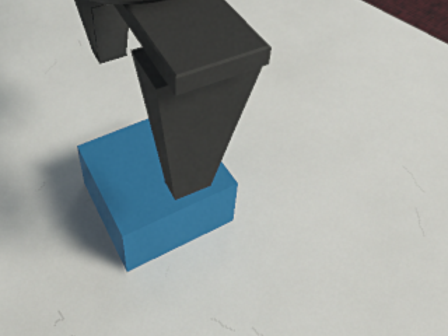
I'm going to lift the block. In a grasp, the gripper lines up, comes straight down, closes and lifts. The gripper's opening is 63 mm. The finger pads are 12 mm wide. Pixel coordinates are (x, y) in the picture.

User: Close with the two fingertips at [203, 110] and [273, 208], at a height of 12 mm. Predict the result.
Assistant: The fingers miss it, and close on air.
